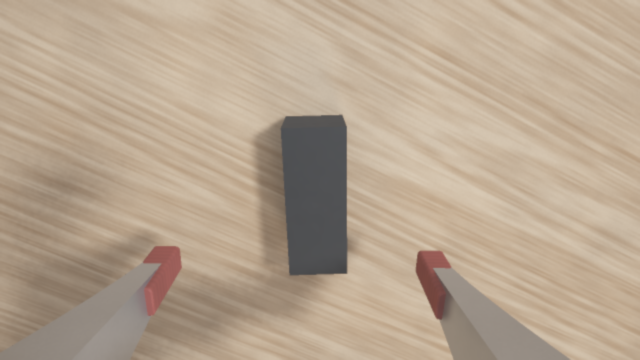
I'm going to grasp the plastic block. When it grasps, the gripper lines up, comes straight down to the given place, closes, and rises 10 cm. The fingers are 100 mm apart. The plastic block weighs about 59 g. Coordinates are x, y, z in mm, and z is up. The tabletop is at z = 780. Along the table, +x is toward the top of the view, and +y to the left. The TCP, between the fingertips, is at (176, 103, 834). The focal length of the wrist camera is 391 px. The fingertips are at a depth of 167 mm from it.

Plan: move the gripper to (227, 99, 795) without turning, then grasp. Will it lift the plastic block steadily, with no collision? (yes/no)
yes

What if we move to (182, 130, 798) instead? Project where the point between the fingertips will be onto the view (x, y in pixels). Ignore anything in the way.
(249, 212)

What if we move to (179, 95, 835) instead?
(318, 256)

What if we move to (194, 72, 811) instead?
(368, 200)

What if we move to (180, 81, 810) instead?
(347, 226)

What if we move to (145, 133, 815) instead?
(241, 296)

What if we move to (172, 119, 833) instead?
(261, 267)
